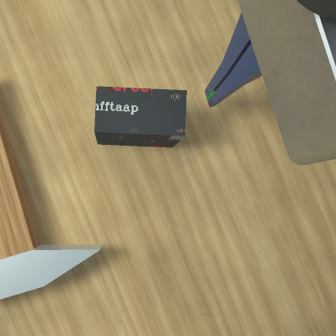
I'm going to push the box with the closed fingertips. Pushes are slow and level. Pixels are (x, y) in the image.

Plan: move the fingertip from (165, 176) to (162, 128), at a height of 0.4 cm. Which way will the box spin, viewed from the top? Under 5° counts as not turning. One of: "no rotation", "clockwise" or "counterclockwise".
counterclockwise
